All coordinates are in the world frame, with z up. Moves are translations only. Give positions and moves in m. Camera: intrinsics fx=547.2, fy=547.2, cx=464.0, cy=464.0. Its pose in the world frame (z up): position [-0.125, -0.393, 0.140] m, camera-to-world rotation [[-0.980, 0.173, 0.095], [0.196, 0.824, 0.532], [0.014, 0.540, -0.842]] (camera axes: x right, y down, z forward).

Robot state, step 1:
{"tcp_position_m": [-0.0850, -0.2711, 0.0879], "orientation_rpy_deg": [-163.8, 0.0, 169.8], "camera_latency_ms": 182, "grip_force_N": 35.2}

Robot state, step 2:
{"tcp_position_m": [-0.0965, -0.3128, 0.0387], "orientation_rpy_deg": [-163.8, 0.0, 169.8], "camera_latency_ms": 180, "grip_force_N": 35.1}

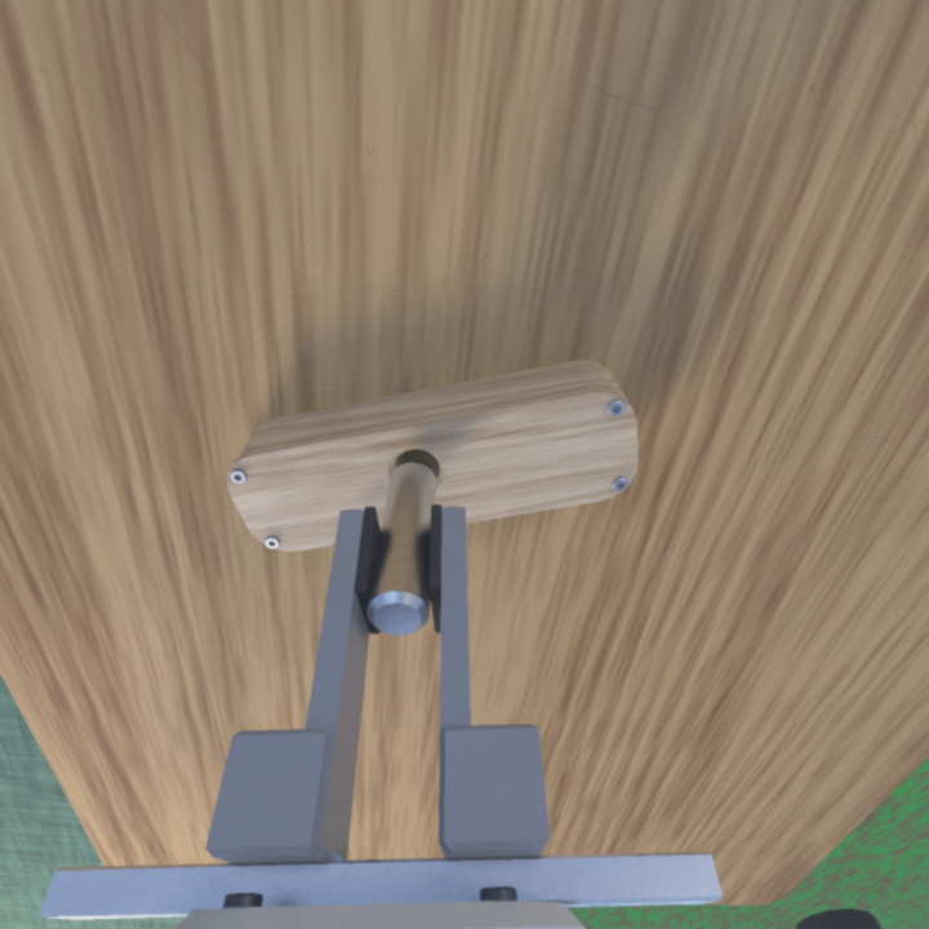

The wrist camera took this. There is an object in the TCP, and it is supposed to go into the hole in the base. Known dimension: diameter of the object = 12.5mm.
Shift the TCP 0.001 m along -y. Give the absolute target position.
[-0.0965, -0.3138, 0.0387]
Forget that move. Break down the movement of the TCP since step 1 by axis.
[-0.0115, -0.0417, -0.0492]
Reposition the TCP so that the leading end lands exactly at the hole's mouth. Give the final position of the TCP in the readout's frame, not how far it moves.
[-0.0967, -0.3117, 0.0336]
